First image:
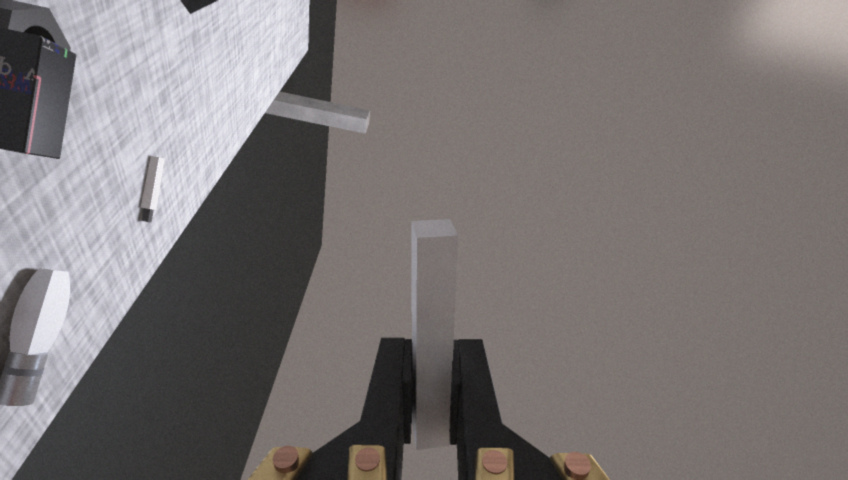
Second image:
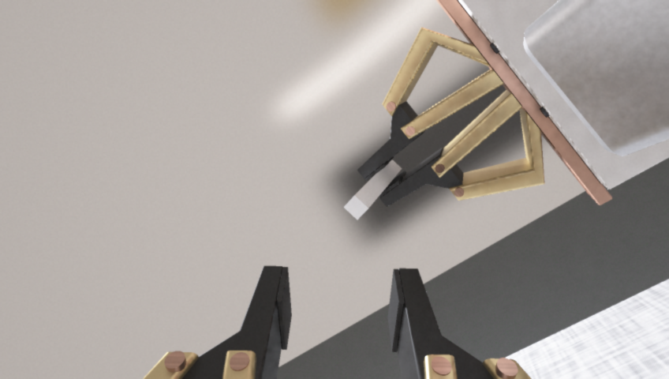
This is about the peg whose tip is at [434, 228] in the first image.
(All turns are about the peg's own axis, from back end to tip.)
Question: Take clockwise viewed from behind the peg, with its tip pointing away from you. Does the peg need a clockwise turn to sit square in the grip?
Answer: no
